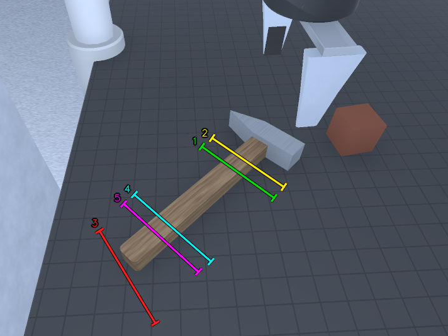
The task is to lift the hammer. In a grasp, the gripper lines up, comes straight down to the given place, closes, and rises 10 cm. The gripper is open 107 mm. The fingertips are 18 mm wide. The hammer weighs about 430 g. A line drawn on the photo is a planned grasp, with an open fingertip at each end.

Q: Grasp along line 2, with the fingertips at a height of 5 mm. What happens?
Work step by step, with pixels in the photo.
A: Open fingertips: (212, 138) and (283, 186)
Way in: clear.
The fingers overlap it by 14 mm from their tips.
Width at the pads: 22 mm
Once gripped, the pads press on it head-on.
Weight: about 430 g
Center of mass: (260, 146), 24 mm horizontally from the middle of where it's gripped
The pads can hold that.
Answer: It's held firmly, and lifts cleanly.
